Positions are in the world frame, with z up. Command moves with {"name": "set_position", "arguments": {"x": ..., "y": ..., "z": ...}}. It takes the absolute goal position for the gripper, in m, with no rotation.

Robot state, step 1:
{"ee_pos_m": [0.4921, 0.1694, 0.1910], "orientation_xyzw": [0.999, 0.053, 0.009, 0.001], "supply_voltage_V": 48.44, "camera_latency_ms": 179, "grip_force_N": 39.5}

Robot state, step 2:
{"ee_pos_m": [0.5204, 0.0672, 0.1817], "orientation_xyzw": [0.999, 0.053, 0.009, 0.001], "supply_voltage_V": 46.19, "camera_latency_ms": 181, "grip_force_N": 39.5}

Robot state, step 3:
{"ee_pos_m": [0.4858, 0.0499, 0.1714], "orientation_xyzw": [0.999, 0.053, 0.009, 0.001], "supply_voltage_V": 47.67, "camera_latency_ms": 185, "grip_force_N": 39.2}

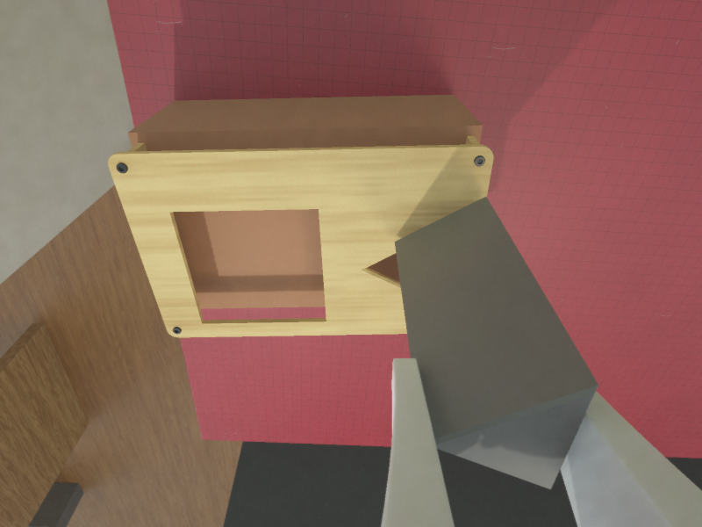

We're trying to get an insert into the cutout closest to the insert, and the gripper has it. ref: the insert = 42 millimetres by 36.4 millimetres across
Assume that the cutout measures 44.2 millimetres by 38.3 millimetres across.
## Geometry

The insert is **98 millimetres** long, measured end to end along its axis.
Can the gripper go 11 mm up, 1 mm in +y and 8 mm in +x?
{"name": "set_position", "arguments": {"x": 0.4938, "y": 0.0509, "z": 0.1824}}

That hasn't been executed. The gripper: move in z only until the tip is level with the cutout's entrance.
{"name": "set_position", "arguments": {"x": 0.4858, "y": 0.0499, "z": 0.1693}}

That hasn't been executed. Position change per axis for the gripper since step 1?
[-0.0063, -0.1195, -0.0196]
